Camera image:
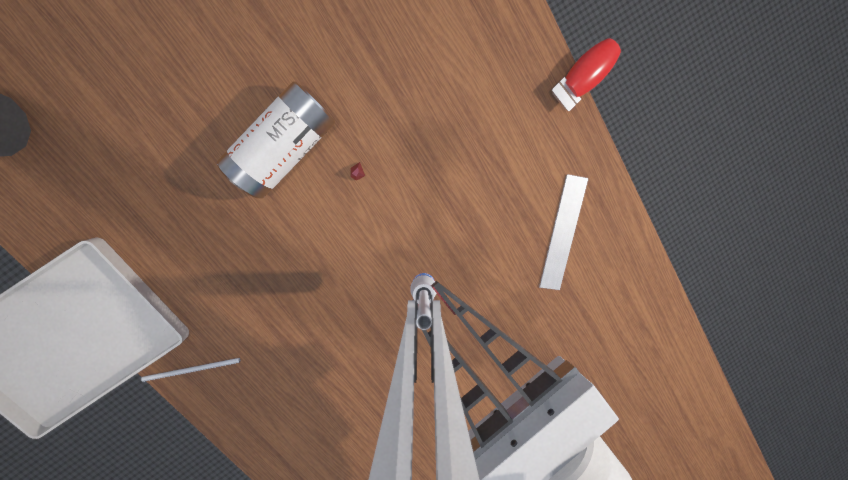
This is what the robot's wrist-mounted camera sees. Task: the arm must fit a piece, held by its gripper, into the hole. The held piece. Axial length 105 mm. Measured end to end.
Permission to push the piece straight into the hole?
Yes. It's lined up and straight, so slide it straight in.
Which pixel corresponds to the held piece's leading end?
(423, 294)
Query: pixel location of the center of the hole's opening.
(423, 294)
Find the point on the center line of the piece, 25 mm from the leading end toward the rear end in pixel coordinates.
(423, 298)
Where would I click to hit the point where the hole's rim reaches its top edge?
(423, 287)
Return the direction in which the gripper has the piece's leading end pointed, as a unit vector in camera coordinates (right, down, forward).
[0.00, 0.05, 1.00]
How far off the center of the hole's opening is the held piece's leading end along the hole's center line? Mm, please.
Can't tell exactly when looking along the axis: probably 0 to 16 mm. A look from the side would help.
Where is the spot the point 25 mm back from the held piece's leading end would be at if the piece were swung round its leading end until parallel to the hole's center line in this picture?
(423, 298)
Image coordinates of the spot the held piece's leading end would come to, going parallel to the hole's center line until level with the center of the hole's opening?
(423, 292)
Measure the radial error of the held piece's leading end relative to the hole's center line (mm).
1
